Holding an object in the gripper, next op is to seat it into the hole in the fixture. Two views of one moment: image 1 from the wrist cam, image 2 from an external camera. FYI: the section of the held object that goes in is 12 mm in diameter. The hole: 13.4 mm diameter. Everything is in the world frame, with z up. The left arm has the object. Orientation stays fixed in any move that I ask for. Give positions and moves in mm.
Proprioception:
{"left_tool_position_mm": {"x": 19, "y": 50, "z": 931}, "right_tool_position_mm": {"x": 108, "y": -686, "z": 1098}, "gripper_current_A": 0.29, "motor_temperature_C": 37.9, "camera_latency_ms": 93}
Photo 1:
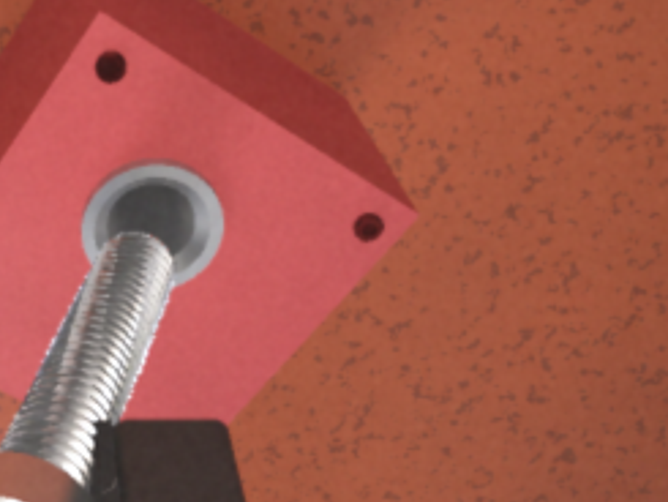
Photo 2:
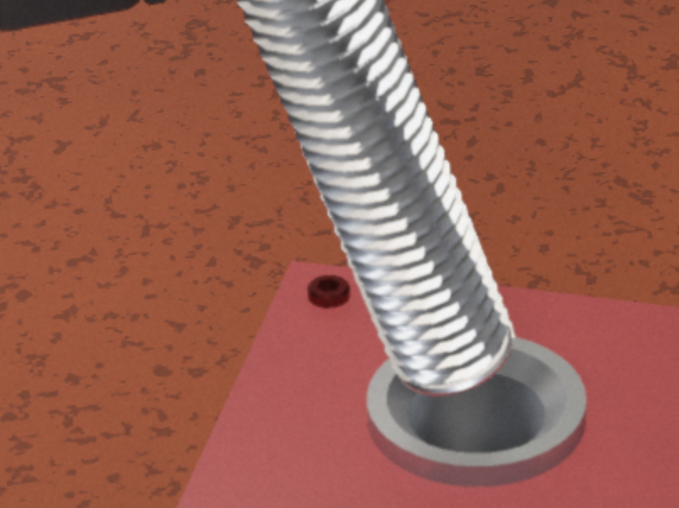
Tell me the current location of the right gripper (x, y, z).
{"x": 108, "y": -686, "z": 1098}
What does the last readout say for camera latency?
93 ms
